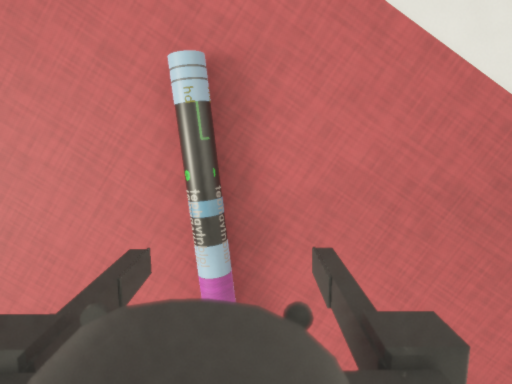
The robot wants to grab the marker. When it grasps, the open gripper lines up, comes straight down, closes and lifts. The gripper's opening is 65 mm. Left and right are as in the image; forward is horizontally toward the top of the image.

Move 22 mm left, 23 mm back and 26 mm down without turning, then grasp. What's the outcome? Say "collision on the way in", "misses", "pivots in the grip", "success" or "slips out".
success
